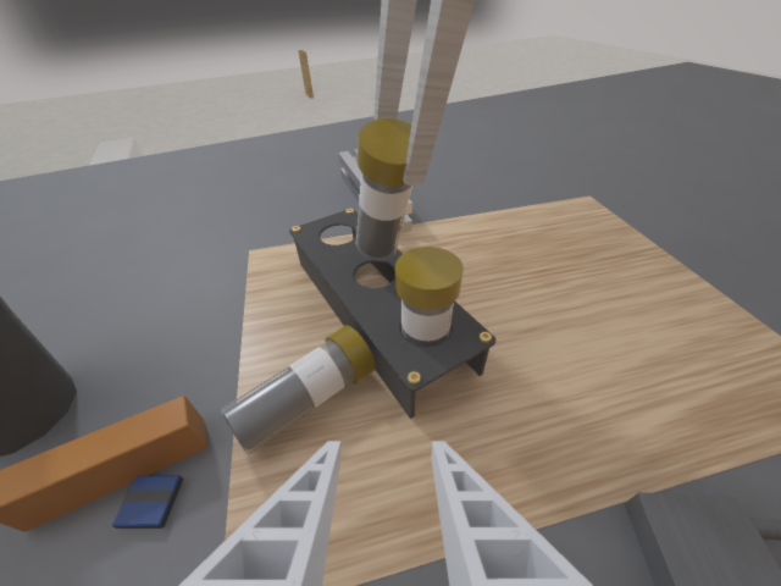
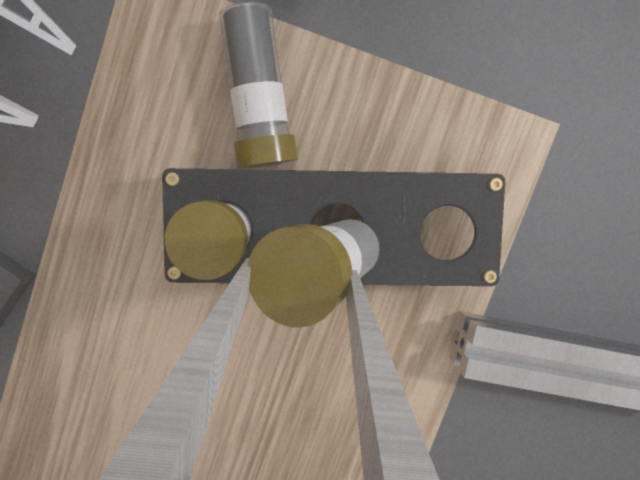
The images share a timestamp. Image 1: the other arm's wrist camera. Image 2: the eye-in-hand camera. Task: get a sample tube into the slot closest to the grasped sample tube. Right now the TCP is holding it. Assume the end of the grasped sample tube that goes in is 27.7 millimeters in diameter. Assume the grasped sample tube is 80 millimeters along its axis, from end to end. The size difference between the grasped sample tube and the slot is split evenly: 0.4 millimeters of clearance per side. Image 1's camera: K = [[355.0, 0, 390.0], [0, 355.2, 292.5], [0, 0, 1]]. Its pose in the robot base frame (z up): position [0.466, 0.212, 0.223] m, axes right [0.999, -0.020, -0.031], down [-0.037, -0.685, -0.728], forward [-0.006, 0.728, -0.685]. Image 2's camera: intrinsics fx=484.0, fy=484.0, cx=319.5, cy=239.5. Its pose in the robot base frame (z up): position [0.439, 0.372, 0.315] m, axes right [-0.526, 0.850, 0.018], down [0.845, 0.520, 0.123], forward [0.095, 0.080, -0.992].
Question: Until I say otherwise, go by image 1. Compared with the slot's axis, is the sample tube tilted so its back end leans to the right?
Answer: Yes
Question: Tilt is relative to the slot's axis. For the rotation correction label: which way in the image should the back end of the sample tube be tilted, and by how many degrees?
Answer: Left, 8°
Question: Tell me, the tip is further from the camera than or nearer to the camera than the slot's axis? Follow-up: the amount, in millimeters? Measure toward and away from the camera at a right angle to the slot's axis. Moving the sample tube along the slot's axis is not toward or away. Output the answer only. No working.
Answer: 9 mm further
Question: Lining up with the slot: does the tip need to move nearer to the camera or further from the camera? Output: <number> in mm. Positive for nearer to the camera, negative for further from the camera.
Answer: 9
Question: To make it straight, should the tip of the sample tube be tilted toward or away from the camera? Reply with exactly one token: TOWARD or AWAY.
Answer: TOWARD
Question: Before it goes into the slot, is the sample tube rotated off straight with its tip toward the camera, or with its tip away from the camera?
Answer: It's rotated with its tip away from the camera.
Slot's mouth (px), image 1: (375, 272)
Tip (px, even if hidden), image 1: (376, 245)
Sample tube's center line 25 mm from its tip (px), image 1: (380, 219)
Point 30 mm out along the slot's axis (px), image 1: (372, 235)
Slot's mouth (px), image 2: (336, 231)
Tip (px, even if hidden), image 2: (351, 248)
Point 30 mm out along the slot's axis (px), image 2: (339, 238)
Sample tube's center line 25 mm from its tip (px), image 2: (337, 255)
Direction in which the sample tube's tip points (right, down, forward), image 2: [0.30, -0.11, 0.95]
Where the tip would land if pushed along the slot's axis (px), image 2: (348, 243)
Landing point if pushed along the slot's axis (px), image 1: (378, 264)
